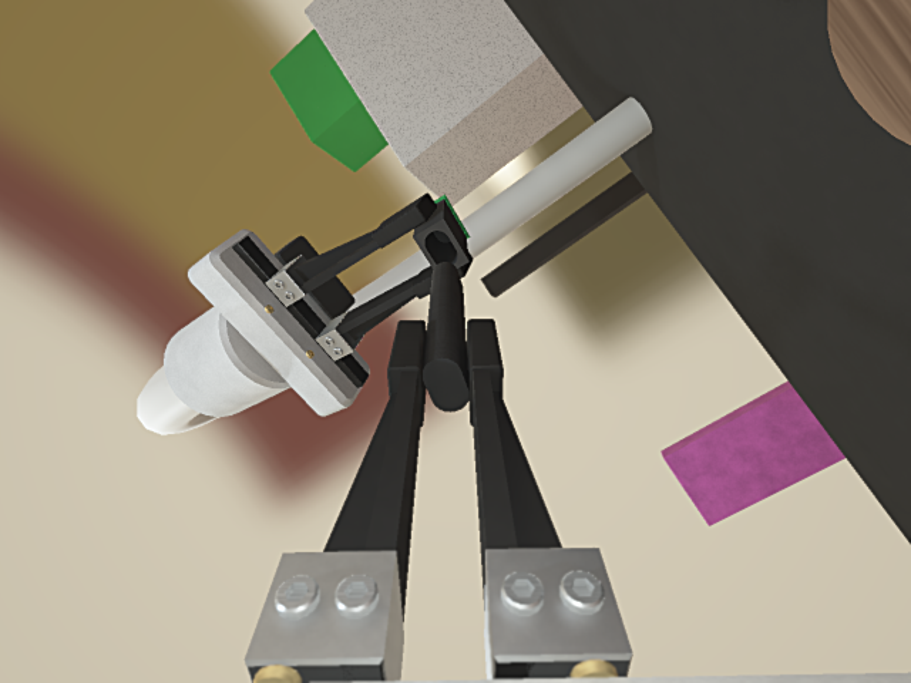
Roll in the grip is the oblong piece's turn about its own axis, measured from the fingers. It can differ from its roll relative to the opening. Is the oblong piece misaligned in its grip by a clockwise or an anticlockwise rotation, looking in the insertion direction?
Anticlockwise
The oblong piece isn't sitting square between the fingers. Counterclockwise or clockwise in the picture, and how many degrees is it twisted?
Counterclockwise, 18°
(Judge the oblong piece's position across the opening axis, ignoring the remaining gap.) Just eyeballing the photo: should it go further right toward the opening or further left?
It should go further left.
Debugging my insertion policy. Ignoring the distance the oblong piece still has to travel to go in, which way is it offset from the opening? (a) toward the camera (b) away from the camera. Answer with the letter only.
b
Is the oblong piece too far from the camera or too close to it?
Too far from the camera, by 5.8 mm.
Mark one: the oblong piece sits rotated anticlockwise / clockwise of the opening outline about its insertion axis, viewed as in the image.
clockwise
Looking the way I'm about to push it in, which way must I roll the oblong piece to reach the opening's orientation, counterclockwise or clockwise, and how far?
Counterclockwise, 12°.
